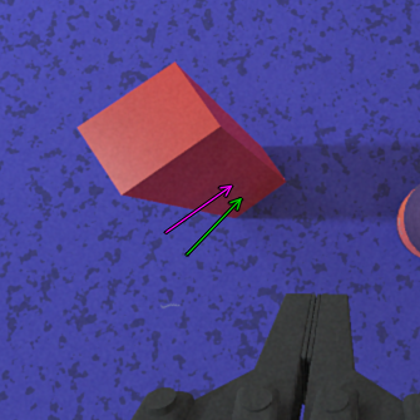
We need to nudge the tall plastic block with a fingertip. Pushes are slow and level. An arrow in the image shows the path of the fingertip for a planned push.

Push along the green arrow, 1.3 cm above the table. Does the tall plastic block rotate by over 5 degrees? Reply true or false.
true
